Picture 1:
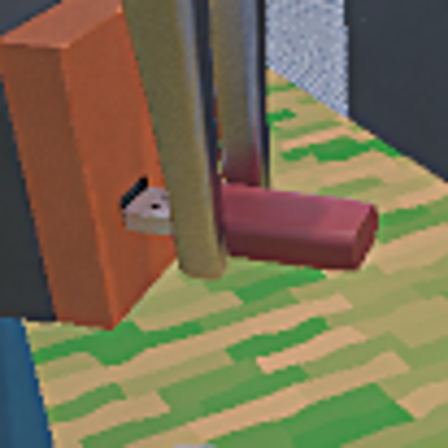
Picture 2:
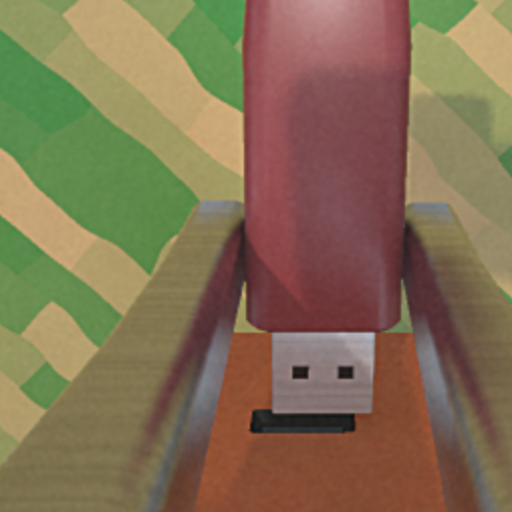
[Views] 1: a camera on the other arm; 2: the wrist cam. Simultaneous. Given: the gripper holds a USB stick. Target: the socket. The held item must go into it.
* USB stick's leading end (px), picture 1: (136, 208)
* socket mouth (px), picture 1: (134, 197)
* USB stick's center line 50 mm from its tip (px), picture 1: (363, 237)
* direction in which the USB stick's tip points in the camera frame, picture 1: [-0.96, -0.16, 0.22]
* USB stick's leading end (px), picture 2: (322, 404)
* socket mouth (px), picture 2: (303, 420)
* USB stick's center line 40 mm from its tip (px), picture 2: (326, 83)
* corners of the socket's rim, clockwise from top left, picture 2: (252, 409), (354, 408), (355, 432), (248, 433)
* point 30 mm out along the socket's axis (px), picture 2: (304, 185)
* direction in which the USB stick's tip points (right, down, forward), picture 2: [-0.03, 0.96, 0.27]
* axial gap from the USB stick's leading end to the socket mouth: 0.1 cm
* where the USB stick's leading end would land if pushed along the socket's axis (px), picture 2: (322, 415)
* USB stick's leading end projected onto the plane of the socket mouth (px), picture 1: (130, 207)
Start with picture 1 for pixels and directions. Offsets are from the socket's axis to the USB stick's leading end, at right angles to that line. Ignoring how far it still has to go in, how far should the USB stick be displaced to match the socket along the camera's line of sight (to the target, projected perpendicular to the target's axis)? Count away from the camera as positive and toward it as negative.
+1 mm
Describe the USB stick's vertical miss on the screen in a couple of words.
Too far down
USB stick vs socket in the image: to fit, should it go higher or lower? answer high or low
high
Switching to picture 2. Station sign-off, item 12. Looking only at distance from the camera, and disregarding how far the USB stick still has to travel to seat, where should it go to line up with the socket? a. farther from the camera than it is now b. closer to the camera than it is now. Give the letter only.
b
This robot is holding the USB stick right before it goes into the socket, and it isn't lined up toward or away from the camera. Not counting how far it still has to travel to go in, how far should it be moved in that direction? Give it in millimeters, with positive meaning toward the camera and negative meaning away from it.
+1 mm
